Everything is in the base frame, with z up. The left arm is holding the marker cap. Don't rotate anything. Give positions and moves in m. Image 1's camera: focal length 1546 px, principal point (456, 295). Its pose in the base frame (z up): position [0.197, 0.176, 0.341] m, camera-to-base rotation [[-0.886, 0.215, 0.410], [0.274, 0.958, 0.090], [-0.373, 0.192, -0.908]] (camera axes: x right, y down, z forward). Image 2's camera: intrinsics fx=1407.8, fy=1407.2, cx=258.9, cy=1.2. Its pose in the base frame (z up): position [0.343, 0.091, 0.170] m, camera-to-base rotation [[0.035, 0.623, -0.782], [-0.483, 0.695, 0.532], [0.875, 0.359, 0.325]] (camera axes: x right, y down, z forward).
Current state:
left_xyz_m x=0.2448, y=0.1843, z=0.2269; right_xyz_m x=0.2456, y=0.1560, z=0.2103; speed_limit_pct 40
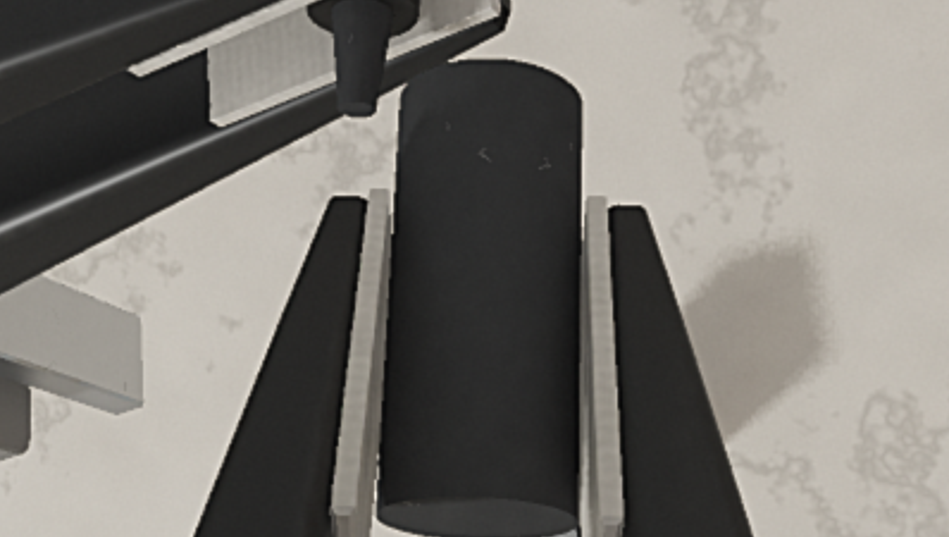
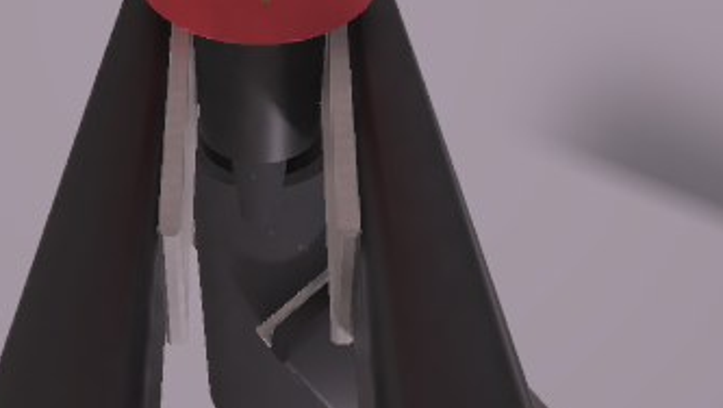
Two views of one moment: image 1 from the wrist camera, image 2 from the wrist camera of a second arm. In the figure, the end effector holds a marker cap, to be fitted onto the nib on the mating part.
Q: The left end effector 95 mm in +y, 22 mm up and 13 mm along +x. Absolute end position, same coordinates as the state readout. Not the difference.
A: x=0.2578, y=0.2793, z=0.2489
